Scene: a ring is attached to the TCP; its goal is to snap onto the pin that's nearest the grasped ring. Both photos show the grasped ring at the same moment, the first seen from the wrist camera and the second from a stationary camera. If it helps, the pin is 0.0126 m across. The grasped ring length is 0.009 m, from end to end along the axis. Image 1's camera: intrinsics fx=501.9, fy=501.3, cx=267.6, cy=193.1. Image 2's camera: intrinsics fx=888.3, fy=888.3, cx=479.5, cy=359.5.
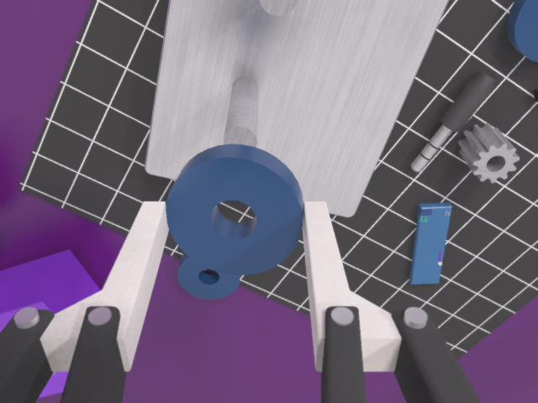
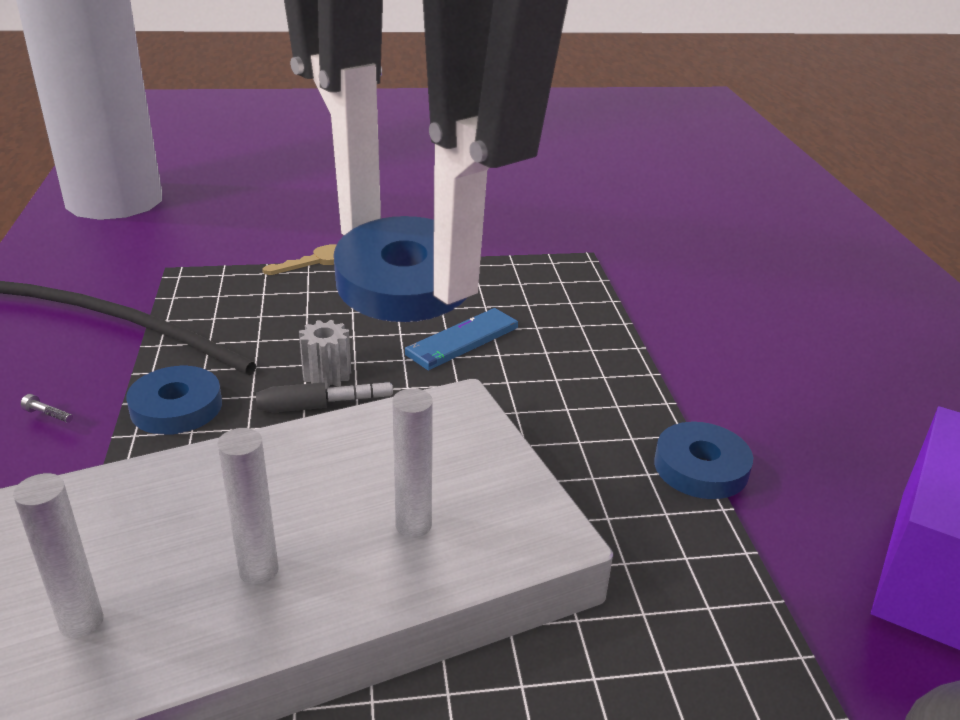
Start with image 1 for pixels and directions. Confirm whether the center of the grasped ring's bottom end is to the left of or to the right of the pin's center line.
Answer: right
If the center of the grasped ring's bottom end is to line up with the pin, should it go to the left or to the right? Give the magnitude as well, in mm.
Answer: 1.3 mm left
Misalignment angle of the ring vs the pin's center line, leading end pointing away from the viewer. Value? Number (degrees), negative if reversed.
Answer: 4
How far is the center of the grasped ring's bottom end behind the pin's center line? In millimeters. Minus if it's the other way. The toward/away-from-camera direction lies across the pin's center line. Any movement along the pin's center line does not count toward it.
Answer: -1.4
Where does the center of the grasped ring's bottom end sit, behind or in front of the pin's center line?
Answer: in front
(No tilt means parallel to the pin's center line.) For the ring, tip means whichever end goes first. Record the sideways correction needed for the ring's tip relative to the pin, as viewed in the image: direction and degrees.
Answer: Left, 6°
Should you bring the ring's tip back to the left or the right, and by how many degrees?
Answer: The left, 6°
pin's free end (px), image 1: (240, 142)
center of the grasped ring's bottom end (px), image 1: (238, 203)
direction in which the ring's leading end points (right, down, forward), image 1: [0.09, -0.48, 0.87]
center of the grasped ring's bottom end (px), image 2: (404, 280)
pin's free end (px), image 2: (412, 400)
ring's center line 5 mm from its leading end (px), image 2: (404, 266)
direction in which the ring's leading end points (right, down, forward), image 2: [-0.03, 0.76, 0.65]
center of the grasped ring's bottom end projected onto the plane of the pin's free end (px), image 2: (406, 399)
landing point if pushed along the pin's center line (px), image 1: (243, 139)
